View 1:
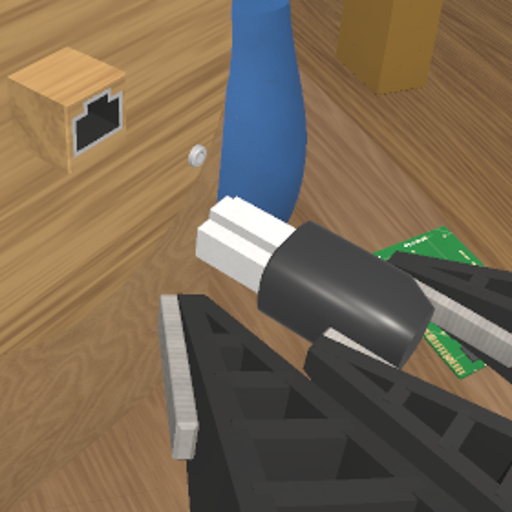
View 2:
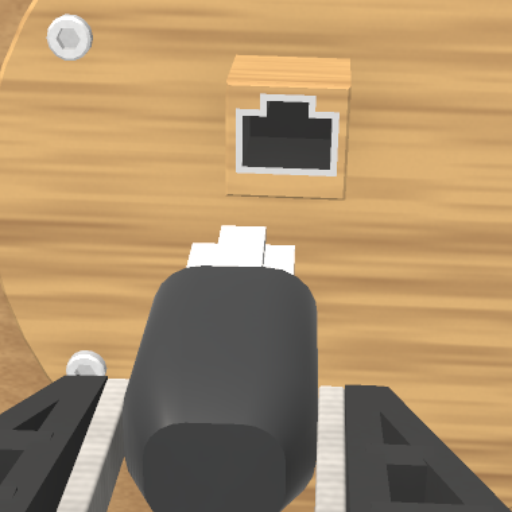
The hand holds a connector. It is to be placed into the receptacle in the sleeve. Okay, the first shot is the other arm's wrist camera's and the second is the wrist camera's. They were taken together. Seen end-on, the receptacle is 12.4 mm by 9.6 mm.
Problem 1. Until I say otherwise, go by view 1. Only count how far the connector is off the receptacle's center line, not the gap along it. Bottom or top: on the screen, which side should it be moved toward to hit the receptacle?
top
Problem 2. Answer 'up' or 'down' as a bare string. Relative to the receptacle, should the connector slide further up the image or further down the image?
up
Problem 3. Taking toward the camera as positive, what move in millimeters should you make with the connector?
1.4 mm
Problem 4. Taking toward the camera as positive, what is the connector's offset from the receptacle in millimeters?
-1.4 mm
